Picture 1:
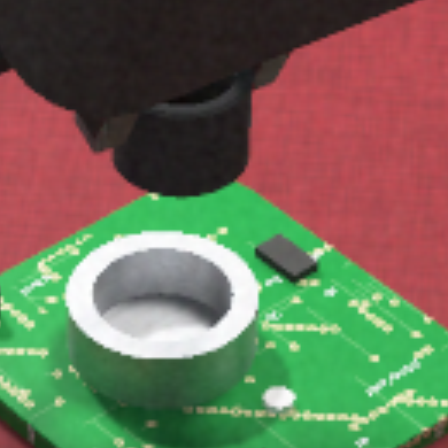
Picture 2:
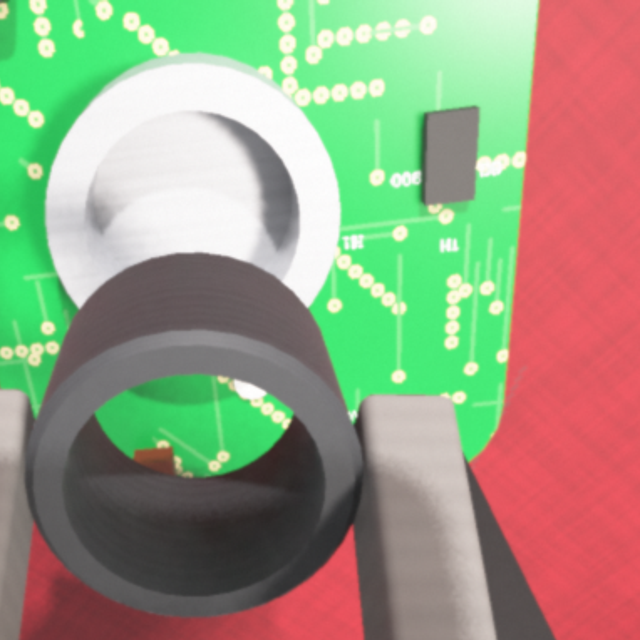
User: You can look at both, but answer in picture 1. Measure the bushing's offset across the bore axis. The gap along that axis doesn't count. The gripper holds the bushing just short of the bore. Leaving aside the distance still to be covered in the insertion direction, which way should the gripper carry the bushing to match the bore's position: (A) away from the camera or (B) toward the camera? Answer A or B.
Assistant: A

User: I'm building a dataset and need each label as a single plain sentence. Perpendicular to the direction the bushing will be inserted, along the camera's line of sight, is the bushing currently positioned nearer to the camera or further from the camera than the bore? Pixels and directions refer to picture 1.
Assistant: It is positioned nearer to the camera.

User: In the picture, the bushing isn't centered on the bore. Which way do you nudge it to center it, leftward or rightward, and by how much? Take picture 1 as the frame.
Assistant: Leftward, 3 mm

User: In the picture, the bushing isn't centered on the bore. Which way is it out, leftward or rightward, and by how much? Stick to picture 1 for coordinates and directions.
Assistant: Rightward, 3 mm

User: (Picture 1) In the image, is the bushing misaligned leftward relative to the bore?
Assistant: No
